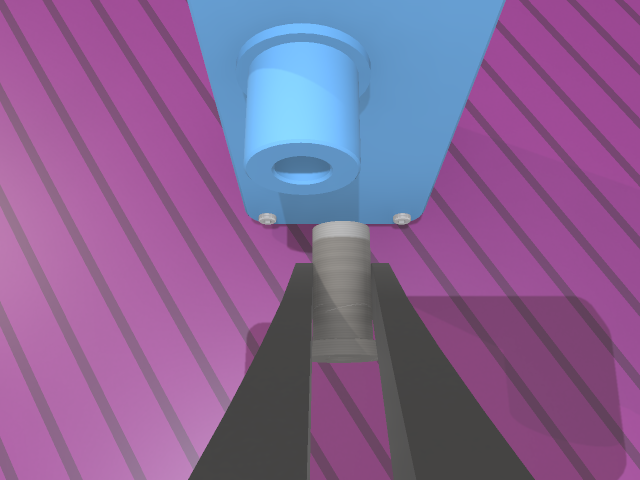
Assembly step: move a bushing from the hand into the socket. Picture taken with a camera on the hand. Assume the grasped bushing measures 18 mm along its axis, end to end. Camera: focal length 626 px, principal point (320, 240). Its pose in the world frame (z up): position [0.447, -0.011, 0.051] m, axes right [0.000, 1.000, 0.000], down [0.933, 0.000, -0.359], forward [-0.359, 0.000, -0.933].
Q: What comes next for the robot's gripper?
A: Tilt the bushing's back end 4° toward the camera, pivoting on its leading end. Move the bushing 5.7 mm left and 4.6 mm away from the camera. Then push it straight in.
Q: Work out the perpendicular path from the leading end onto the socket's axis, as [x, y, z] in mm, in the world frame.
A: [0.0, -5.7, -4.6]
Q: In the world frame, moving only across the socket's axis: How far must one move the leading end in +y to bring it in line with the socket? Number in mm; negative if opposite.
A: -5.7
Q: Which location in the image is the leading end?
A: (341, 229)
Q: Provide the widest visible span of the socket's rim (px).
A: 56 px
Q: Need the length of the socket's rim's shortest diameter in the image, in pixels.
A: 26 px
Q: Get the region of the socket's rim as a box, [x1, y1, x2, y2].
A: [274, 157, 330, 183]
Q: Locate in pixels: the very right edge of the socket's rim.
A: (330, 170)
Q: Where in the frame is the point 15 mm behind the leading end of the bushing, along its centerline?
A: (343, 335)
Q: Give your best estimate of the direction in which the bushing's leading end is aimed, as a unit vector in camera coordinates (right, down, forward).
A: [-0.01, -0.96, 0.28]
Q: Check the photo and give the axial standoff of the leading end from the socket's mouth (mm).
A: 11.7 mm
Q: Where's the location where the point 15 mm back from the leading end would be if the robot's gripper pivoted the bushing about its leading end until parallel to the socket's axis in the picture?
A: (342, 334)
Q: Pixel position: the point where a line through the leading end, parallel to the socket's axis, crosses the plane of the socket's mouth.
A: (340, 156)
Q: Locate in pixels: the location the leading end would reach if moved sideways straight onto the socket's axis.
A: (301, 241)
